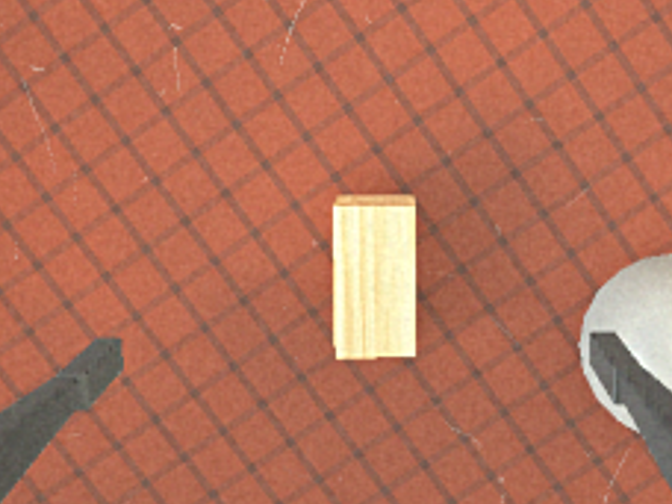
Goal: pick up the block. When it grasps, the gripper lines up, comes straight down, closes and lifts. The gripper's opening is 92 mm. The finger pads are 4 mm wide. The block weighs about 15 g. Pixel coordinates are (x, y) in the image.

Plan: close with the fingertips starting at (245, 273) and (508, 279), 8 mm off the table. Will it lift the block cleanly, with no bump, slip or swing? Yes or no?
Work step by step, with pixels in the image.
Way in: clear.
The fingers overlap it by 9 mm from their tips.
Width at the pads: 26 mm
Once gripped, the pads press on it head-on.
Weight: about 15 g
Center of mass: (375, 274), 1 mm horizontally from the middle of where it's gripped
The pads can hold that.
Answer: Yes
